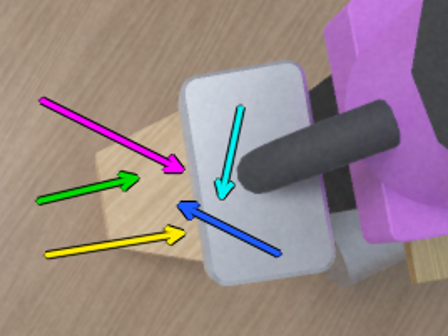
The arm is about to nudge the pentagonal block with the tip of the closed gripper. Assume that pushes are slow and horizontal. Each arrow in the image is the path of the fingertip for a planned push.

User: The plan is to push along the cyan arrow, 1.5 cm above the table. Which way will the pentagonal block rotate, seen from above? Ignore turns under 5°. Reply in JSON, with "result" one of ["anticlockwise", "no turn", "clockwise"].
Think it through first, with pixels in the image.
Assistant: The push goes from (240, 108) to (221, 195).
In the image, it goes mostly down.
The center of mass is at (164, 192).
The push's line passes right of the center of mass.
Pushing down, right of the center of mass, turns it clockwise.
Answer: {"result": "clockwise"}
